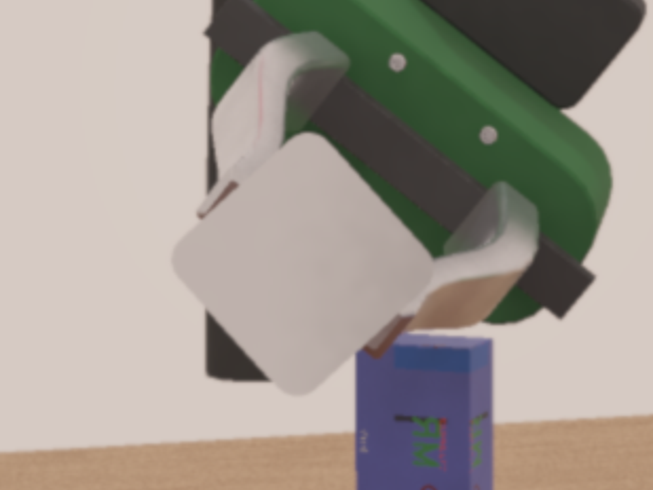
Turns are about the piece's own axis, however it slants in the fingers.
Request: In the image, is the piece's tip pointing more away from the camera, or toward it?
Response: toward
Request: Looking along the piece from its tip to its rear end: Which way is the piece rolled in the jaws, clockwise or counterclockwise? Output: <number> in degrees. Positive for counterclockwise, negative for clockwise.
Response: -9
